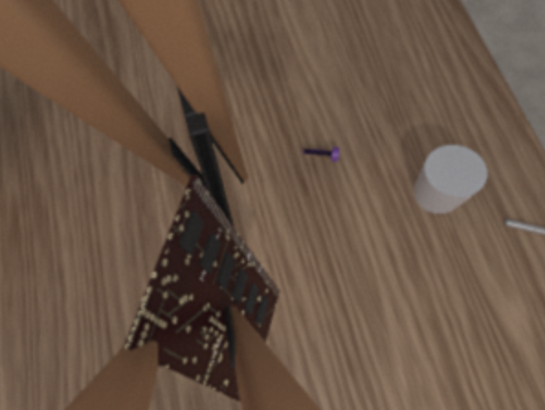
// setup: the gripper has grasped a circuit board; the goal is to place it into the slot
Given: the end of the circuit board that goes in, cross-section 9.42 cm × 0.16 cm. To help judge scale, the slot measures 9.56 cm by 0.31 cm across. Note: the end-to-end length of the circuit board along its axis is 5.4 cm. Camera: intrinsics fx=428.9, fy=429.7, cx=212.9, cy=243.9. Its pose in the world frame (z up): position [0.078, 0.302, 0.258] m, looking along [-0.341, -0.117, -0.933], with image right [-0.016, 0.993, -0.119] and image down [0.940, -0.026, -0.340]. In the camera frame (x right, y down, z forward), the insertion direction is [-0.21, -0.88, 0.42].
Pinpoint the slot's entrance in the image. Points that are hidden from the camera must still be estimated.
[221, 208]
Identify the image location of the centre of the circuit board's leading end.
[245, 245]
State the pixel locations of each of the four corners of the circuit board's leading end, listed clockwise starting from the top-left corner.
[194, 178], [199, 178], [278, 288], [275, 288]
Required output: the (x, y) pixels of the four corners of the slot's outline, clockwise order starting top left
[195, 138], [205, 136], [237, 250], [231, 252]
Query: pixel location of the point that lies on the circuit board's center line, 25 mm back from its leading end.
[226, 305]
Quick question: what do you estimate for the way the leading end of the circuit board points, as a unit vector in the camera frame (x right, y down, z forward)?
[0.31, -0.88, 0.35]
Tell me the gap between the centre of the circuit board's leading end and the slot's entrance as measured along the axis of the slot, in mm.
19
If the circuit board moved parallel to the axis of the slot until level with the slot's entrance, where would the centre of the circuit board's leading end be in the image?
[233, 202]
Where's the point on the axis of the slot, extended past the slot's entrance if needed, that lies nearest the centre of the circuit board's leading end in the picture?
[232, 250]
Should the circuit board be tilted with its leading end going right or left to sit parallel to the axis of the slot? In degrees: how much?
31° left
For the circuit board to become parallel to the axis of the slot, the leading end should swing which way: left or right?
left
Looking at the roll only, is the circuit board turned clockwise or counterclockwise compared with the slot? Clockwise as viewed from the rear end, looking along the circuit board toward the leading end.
counterclockwise
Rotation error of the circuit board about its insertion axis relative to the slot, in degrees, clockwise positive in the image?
-15
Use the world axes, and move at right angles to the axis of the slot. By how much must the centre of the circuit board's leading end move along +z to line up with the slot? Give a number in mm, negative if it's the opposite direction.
-2
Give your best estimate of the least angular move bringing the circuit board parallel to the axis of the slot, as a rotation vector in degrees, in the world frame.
[-2, 0, 31]
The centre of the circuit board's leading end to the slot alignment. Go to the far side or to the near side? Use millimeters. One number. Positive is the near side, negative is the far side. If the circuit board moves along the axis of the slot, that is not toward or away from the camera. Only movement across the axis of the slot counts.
-2
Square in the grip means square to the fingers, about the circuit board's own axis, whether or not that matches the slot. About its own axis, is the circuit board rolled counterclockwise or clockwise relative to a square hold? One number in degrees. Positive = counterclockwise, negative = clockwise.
27
